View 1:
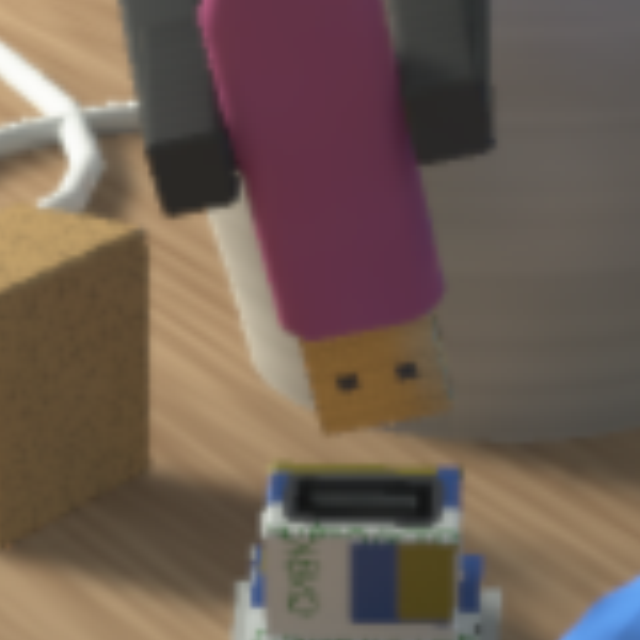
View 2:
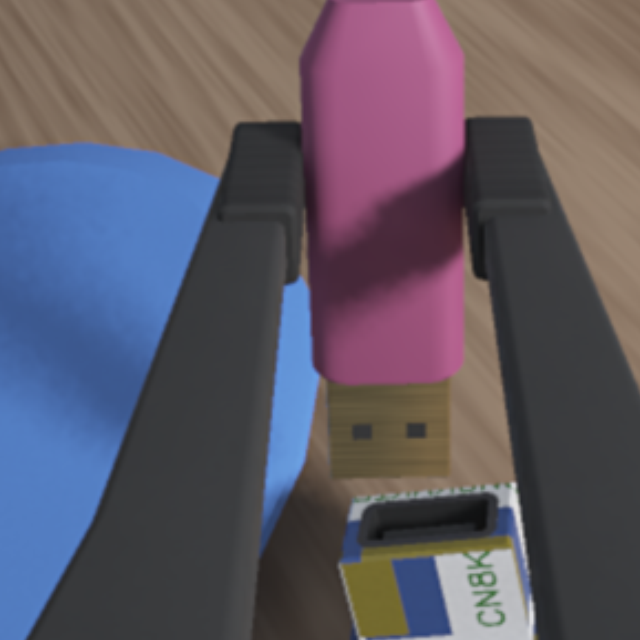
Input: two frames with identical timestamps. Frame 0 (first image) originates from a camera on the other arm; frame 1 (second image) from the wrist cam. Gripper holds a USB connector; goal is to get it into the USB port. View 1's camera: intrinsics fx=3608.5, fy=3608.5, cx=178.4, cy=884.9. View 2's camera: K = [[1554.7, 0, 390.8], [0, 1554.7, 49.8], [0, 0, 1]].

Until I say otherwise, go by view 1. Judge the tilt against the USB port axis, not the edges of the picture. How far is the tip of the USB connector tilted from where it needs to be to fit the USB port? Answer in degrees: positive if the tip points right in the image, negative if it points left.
+10°
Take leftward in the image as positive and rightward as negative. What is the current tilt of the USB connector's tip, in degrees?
-10°
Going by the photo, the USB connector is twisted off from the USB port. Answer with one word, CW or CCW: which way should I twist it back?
CW
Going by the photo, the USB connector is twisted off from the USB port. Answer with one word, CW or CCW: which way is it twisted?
CCW
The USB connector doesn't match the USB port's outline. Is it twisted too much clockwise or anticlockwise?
anticlockwise
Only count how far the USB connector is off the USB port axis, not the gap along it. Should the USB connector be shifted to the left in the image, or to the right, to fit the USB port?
It should be shifted to the left.
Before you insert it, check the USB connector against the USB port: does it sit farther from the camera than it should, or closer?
Farther
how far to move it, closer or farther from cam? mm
closer, 2.1 mm
